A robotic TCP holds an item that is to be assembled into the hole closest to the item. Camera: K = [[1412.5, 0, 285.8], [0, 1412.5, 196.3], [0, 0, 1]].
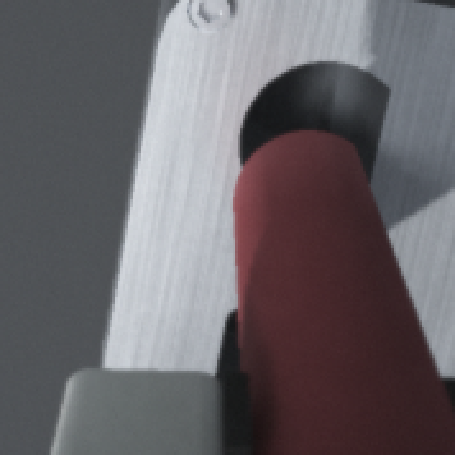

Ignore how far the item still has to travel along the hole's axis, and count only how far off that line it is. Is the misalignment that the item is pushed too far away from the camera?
Yes
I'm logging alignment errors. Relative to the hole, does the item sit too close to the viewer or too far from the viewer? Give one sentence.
It sits too far from the viewer.
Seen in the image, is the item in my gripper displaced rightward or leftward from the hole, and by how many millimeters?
Leftward, 4.2 mm
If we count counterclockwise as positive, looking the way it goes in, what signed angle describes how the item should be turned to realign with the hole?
-8°
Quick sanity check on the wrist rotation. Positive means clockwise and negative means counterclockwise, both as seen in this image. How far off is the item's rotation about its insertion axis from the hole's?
-8°
